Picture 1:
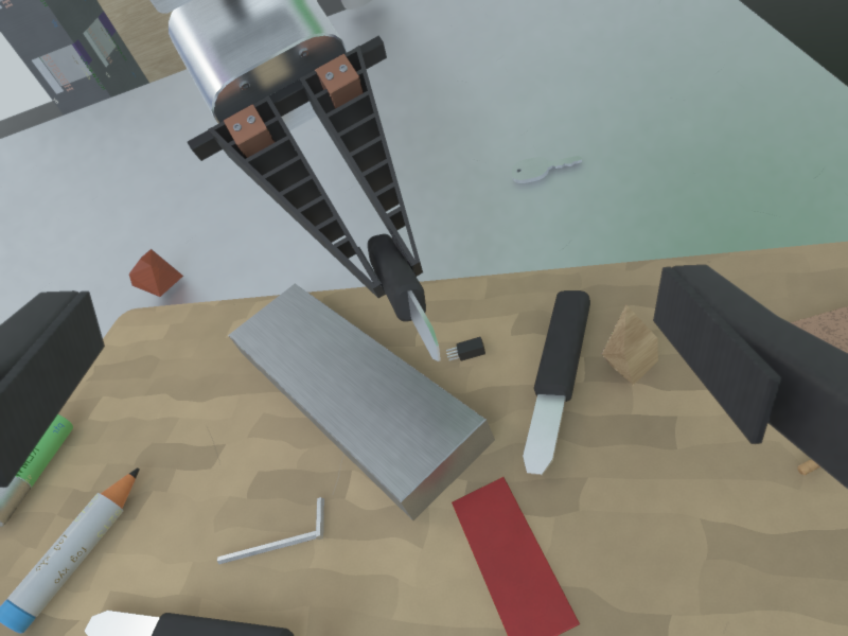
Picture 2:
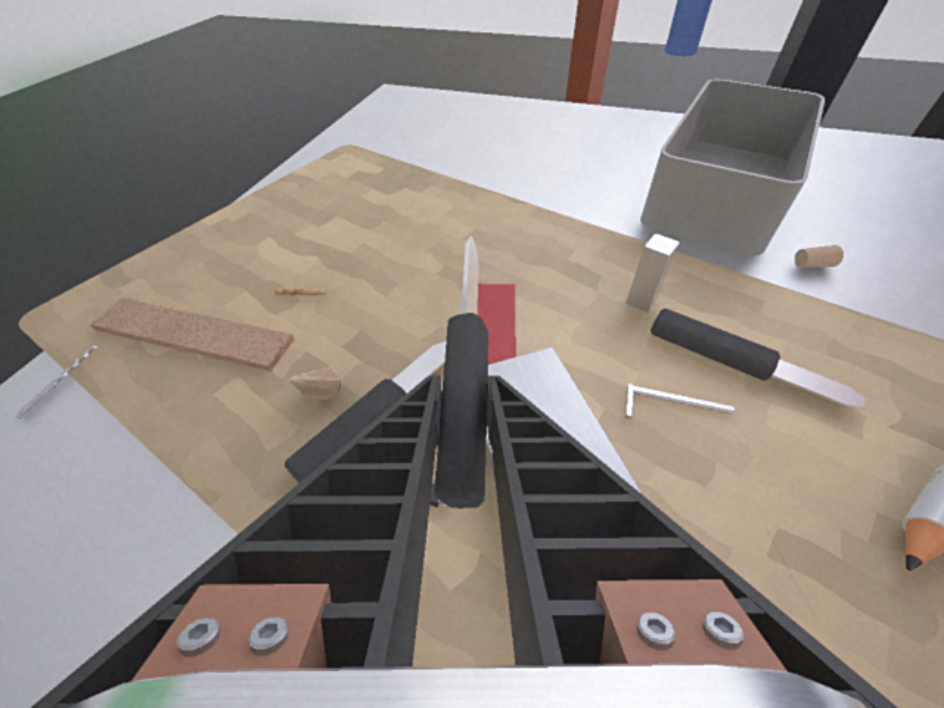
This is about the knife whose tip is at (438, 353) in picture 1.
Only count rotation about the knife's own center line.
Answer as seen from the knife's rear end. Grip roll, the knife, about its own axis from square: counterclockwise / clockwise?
Counterclockwise

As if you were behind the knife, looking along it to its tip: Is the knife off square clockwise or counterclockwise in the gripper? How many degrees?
Counterclockwise, 18 deg
